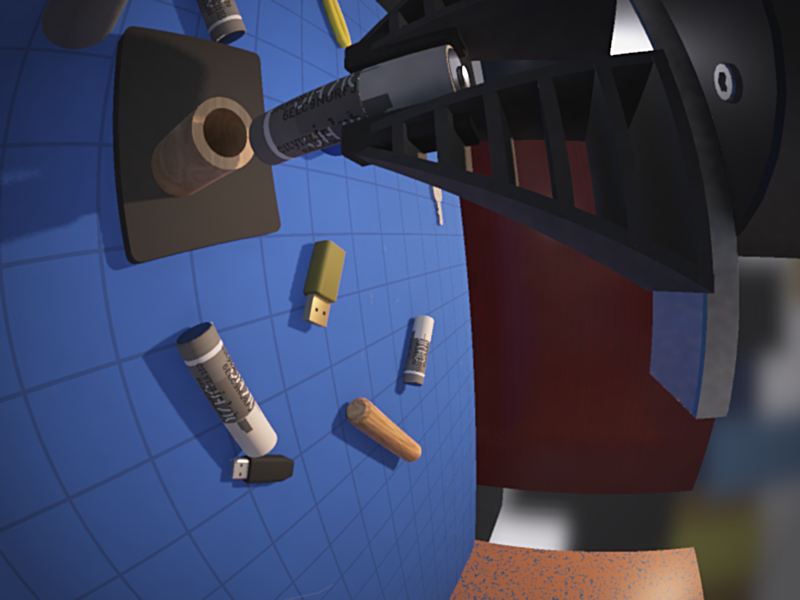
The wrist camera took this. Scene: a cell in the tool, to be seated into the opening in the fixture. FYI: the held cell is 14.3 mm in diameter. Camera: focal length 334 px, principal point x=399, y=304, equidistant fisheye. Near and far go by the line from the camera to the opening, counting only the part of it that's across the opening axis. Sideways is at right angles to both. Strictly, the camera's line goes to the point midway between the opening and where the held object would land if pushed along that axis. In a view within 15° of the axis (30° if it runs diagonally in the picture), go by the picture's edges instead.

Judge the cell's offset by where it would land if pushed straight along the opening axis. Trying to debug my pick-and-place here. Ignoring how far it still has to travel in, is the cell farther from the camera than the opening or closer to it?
Farther
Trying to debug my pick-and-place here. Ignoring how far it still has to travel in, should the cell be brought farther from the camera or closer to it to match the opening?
Closer
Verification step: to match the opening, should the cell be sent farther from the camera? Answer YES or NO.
NO
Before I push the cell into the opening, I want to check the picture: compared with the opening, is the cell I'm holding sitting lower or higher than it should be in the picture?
lower
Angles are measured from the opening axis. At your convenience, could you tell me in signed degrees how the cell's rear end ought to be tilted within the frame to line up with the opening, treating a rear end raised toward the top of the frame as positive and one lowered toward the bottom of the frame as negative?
+2.0°
